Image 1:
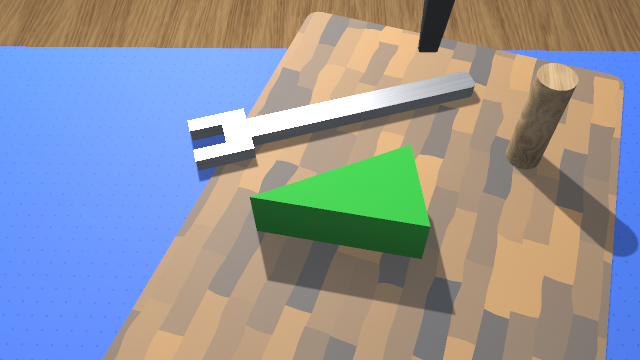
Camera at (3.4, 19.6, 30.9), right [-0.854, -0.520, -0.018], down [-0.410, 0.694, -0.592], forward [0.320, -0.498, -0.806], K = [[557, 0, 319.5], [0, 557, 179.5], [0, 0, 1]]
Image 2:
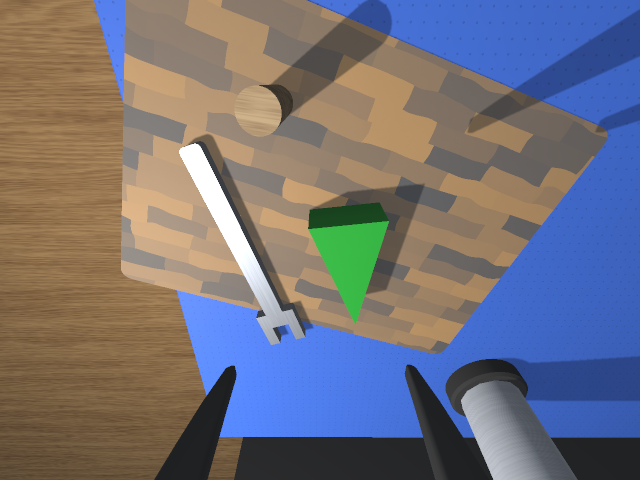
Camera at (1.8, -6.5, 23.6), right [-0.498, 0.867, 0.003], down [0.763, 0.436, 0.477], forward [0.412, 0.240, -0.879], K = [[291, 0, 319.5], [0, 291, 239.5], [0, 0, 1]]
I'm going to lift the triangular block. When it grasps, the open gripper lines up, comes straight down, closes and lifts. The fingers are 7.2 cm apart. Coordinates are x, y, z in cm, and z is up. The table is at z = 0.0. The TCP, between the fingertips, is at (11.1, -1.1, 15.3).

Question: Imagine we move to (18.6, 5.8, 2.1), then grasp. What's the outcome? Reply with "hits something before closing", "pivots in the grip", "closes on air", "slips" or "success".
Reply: closes on air
